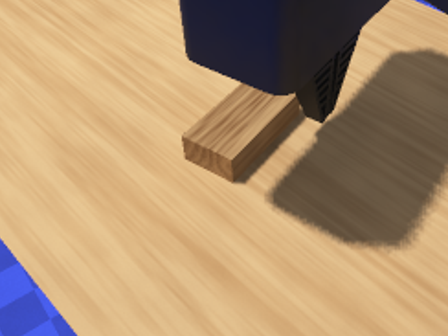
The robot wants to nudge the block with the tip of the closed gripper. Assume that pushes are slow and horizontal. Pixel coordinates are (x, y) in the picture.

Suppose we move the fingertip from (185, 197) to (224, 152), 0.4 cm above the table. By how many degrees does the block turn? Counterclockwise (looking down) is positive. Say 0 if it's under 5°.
0
